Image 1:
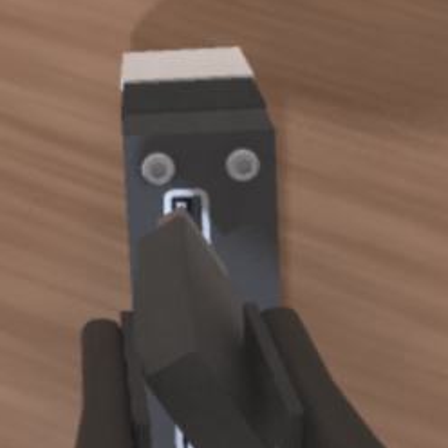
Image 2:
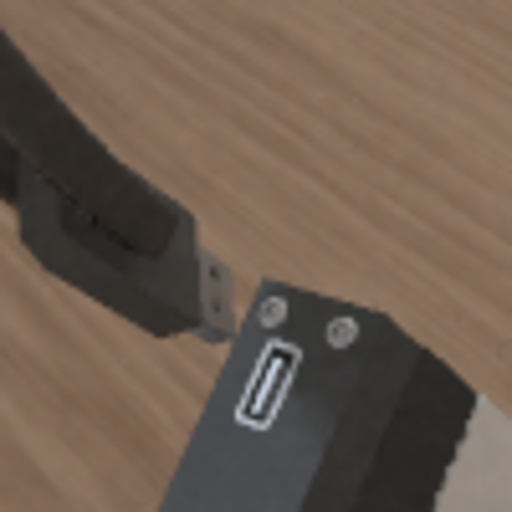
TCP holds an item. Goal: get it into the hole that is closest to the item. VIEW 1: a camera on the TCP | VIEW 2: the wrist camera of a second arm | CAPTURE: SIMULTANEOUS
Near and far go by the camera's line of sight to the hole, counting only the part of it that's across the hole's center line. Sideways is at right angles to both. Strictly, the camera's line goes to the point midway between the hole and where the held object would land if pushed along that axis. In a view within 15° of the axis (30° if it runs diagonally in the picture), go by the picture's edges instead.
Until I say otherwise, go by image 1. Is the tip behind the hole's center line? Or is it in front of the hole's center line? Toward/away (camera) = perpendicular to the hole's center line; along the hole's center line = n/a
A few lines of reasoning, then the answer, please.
Image 1: tip at [191, 243], hole at [187, 232]
Image 2: tip at [221, 307], hole at [268, 384]
Let g be the gap along the axis, d the offset away from image 1's camera, and s the offset to the right in image 1
s ≈ 0.4 mm
In image 1 it looks 1.8 mm out along the axis: 0.35 g + 0.94 d = 1.8
In image 2 it looks 12.6 mm out along the axis: 0.59 g - 0.27 d - 0.76 s = 12.6
Solving: g = 19.4 mm, d = -5.3 mm
Final answer: in front
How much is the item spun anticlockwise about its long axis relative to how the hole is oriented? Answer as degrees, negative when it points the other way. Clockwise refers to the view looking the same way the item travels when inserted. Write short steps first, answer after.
Across its tip, its midline runs from [178, 251] to [204, 236]
Matched to the hole, that would run from [176, 244] to [207, 243]
So it's rolled about 30° anticlockwise
Final answer: +30
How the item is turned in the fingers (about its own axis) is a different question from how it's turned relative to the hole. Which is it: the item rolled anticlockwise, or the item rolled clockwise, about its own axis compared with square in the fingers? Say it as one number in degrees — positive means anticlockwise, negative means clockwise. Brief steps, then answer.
Across its tip, its midline runs from [178, 251] to [204, 236]
Square in the fingers, that would run from [176, 244] to [207, 243]
So it's rolled about 31° anticlockwise
Final answer: +31
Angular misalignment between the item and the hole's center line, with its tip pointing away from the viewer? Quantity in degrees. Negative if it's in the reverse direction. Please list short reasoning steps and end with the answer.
If it were straight, the item would be seen about 21° from end-on
It's seen about 24° from end-on
Its tail end leans 24 - 21 = 3° away from the viewer, so its tip points toward the viewer
Final answer: -3
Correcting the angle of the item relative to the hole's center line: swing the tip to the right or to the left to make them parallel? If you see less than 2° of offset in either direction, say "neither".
neither
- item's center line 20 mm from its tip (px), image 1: [198, 308]
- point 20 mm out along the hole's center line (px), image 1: [194, 280]
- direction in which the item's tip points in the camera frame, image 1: [0.07, -0.22, 0.97]
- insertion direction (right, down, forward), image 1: [0.06, -0.18, 0.98]
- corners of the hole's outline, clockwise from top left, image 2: [272, 345], [296, 353], [265, 424], [240, 415]
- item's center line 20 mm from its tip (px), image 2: [147, 256]
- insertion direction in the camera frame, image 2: [0.38, 0.29, 0.88]
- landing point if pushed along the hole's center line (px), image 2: [282, 354]
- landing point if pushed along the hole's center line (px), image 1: [185, 200]
